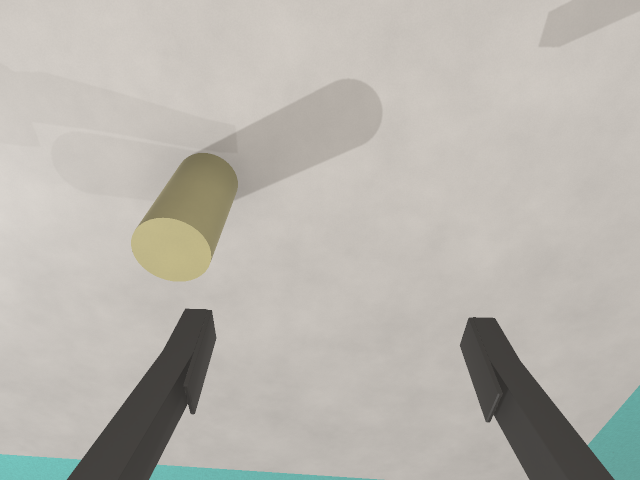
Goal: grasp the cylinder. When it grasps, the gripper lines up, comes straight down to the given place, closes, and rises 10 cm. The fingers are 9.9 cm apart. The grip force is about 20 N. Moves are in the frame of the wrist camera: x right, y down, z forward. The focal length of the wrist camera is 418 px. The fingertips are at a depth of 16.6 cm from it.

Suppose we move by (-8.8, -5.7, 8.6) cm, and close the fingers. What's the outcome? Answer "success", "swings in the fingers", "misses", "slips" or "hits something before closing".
success
